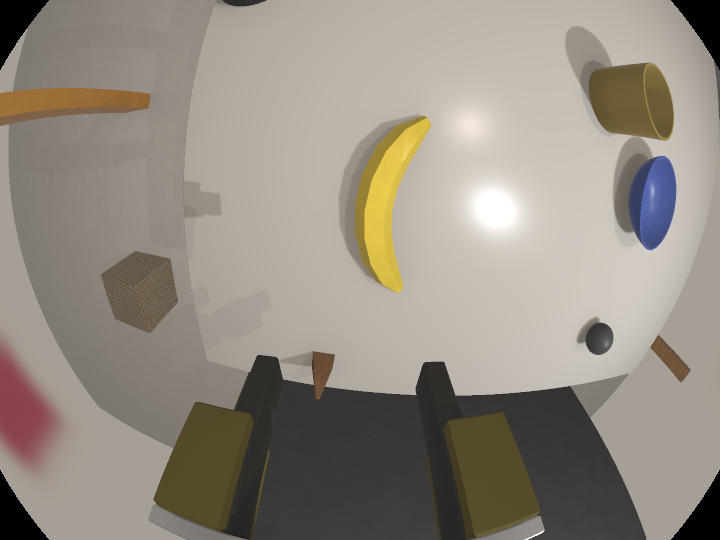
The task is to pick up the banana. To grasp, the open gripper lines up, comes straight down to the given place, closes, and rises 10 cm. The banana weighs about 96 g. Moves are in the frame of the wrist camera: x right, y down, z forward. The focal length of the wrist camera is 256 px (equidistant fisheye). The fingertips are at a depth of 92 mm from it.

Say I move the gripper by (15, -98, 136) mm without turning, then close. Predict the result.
It's held firmly, and lifts cleanly.

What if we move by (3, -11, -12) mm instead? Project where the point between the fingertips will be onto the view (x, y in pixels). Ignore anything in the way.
(356, 361)

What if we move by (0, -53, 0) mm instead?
(349, 235)

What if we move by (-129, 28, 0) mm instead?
(127, 389)

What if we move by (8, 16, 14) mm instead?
(370, 395)

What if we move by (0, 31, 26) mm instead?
(352, 409)

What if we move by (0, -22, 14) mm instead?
(350, 312)

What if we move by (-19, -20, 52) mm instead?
(320, 305)

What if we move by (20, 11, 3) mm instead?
(401, 396)
